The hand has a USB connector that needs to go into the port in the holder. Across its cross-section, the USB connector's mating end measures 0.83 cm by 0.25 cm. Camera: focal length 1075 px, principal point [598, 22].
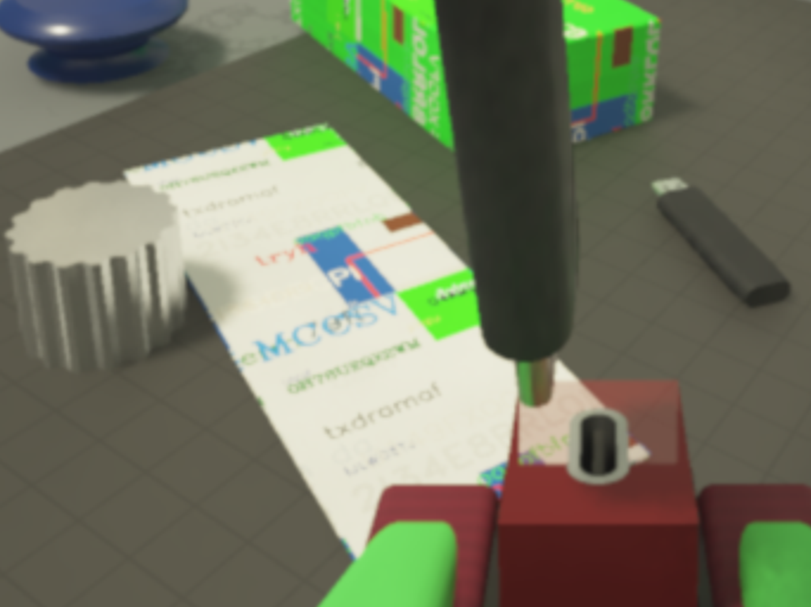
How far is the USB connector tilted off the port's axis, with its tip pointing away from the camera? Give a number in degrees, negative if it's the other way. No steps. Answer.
23

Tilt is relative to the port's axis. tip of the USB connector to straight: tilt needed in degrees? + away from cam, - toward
-23°

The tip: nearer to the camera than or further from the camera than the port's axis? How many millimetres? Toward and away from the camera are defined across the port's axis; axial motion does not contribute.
nearer, 5.0 mm

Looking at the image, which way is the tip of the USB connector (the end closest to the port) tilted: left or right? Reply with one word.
right

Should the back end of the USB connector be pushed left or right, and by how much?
Right, 3°

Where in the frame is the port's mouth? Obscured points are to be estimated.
[598, 444]

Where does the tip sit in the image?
[539, 361]

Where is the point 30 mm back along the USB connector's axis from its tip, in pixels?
[503, 5]

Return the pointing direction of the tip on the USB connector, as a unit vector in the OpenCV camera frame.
[0.04, 0.84, 0.54]

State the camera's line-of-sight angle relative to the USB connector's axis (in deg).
40°

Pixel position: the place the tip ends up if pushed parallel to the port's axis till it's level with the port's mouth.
[540, 483]
